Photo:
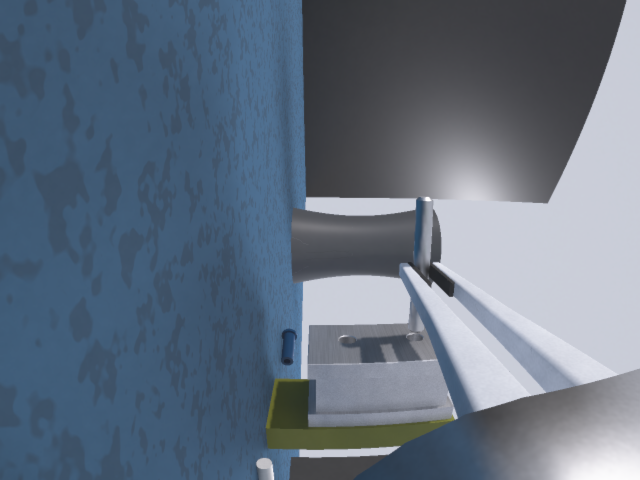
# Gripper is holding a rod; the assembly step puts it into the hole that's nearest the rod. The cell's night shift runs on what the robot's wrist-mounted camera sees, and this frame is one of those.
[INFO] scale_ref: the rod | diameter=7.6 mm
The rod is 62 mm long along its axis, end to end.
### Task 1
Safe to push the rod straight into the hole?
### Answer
Yes. It's lined up and straight, so guide it straight in.
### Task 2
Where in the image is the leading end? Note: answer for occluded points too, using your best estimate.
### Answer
(415, 330)
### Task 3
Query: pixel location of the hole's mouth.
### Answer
(414, 337)
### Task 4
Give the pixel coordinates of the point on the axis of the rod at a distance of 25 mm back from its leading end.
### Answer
(420, 280)
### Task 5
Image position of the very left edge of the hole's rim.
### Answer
(406, 336)
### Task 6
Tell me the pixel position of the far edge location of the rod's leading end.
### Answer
(415, 328)
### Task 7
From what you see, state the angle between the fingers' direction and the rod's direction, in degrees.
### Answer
90°
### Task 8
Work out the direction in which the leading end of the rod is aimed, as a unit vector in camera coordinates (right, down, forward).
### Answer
[0.00, 0.98, 0.19]
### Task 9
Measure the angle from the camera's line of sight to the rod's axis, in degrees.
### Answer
65°
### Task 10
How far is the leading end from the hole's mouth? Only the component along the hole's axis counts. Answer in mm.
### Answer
3.4 mm
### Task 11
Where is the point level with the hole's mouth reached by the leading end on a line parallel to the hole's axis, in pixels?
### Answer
(415, 337)
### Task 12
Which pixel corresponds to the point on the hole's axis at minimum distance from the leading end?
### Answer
(415, 330)
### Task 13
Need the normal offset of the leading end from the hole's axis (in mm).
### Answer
0.1 mm
